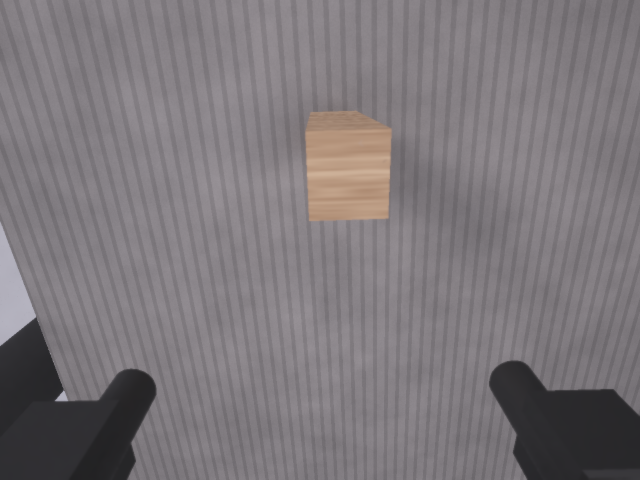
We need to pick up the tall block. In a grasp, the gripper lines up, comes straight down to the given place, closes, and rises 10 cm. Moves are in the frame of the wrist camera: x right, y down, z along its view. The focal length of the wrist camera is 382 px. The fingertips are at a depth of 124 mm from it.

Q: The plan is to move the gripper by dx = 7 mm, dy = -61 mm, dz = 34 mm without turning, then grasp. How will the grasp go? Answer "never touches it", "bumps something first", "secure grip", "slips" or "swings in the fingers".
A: secure grip

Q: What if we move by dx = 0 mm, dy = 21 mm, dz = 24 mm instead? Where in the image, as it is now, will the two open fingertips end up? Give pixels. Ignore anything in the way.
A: [183, 415] and [460, 409]
